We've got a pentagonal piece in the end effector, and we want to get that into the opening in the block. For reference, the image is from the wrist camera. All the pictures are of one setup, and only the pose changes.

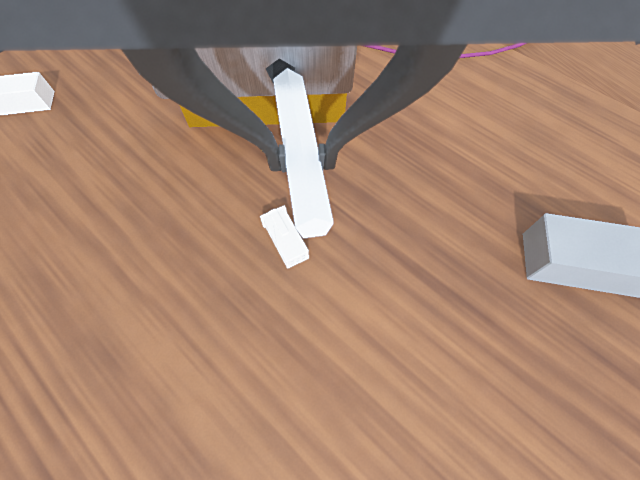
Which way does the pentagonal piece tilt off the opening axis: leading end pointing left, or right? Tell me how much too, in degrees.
left, 6°
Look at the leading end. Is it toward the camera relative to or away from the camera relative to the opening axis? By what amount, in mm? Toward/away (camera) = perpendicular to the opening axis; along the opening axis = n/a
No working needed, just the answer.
away, 3.0 mm
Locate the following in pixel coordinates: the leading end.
[288, 81]
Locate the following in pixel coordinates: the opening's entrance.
[280, 72]
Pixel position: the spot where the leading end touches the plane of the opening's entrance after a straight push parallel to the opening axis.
[288, 78]
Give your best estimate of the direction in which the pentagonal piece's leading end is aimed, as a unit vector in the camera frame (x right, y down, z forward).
[-0.16, -0.87, 0.47]

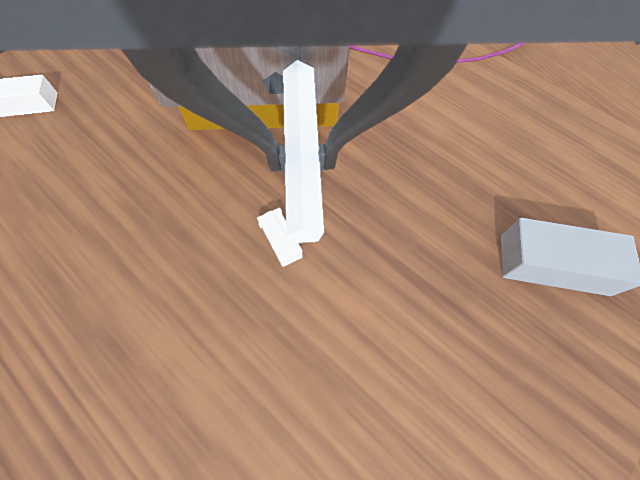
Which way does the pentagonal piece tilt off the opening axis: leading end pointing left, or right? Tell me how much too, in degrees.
0°
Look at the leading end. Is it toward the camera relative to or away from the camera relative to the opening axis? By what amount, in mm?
toward, 12.3 mm
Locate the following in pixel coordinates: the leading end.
[298, 73]
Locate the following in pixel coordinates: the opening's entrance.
[276, 84]
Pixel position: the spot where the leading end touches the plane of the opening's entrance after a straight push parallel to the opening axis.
[298, 62]
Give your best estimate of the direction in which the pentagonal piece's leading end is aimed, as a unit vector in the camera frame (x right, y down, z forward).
[-0.05, -0.92, 0.38]

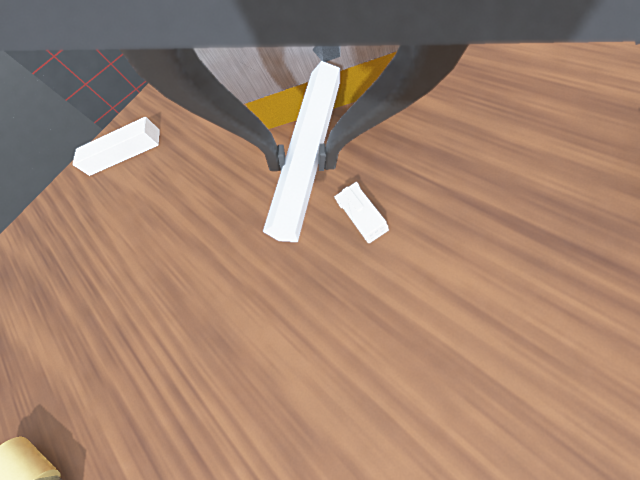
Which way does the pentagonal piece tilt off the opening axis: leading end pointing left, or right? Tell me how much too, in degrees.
right, 16°
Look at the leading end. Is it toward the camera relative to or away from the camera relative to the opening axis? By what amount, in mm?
away, 3.2 mm
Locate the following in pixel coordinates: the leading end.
[326, 74]
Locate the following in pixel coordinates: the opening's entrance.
[327, 49]
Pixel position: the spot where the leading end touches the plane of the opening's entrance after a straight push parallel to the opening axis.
[325, 55]
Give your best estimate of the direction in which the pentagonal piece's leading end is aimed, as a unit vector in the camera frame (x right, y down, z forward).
[0.22, -0.91, 0.36]

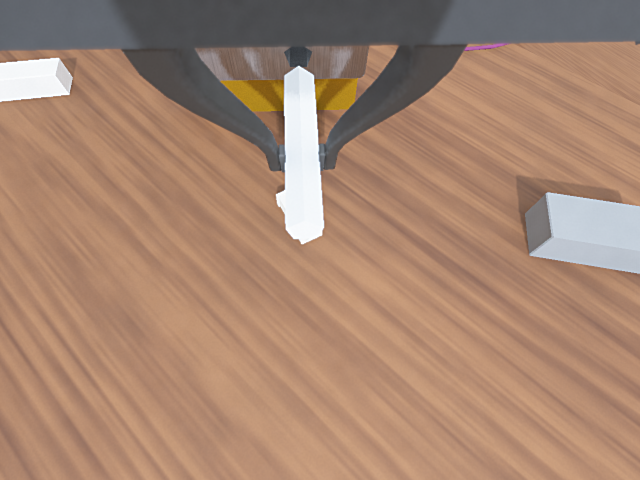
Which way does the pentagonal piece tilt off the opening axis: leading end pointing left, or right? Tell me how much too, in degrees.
0°
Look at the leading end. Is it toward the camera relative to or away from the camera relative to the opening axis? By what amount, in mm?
0.0 mm
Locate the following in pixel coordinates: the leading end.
[299, 79]
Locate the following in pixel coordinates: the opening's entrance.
[298, 56]
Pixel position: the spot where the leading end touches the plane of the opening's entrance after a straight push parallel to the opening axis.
[298, 56]
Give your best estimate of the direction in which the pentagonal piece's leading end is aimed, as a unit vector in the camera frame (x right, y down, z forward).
[-0.05, -0.89, 0.46]

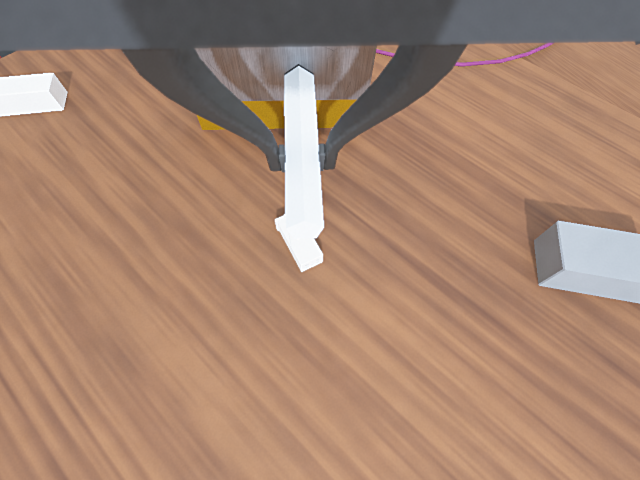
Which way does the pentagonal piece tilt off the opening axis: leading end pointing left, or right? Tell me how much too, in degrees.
0°
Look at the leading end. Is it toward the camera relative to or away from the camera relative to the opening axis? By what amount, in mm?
0.0 mm
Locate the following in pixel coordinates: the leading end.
[299, 79]
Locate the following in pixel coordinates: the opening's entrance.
[298, 77]
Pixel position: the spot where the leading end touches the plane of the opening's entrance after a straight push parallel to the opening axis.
[299, 77]
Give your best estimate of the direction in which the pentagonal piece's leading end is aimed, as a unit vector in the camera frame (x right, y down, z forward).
[-0.05, -0.89, 0.46]
